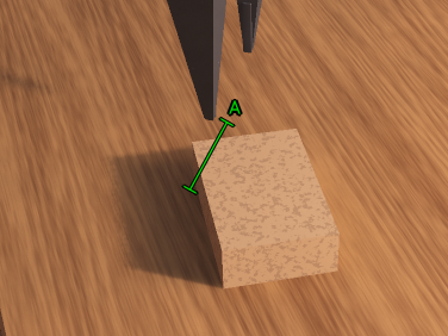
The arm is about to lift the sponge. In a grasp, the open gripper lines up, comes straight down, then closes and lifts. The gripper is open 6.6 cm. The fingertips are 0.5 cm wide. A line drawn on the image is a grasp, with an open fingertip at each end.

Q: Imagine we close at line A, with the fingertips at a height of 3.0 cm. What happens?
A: The fingers miss it, and close on air.
